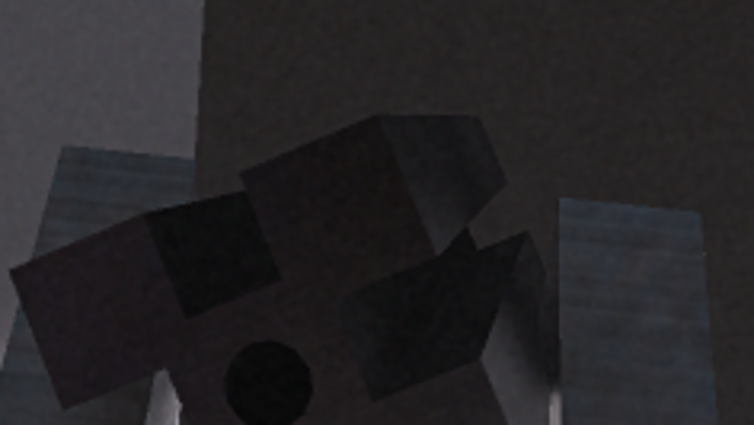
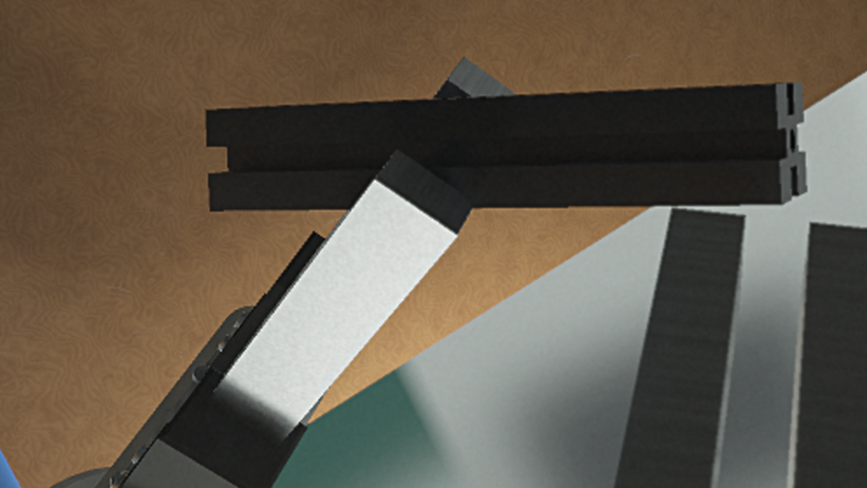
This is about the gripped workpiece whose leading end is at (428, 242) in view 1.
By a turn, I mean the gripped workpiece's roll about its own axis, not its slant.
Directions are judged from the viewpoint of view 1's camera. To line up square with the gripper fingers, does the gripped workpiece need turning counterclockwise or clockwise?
clockwise
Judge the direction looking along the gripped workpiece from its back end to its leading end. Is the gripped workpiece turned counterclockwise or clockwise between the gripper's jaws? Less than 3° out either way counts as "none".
counterclockwise
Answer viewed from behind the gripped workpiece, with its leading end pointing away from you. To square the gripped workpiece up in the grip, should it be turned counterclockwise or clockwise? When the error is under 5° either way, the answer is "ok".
clockwise
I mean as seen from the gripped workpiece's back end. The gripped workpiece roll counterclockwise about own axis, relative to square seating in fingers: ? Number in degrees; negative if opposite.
29
